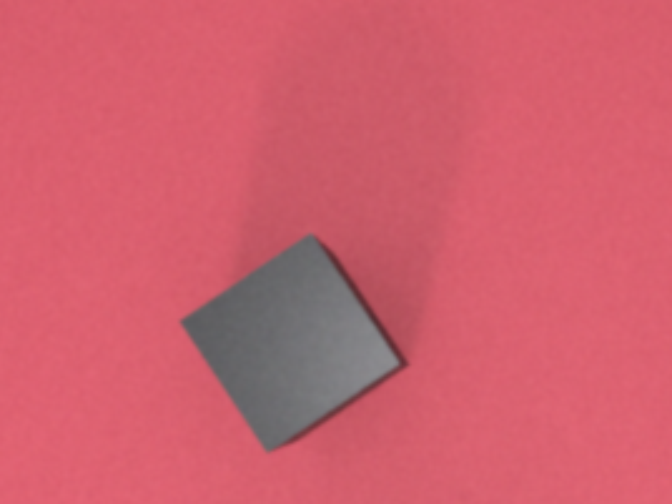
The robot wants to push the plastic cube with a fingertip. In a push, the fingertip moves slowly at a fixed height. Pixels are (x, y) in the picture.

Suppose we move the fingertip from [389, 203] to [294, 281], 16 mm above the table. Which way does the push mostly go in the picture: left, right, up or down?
left

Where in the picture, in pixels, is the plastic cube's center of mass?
[303, 344]

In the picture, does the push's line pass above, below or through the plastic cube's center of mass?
Above it

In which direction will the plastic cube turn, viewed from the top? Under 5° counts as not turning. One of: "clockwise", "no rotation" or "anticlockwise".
anticlockwise
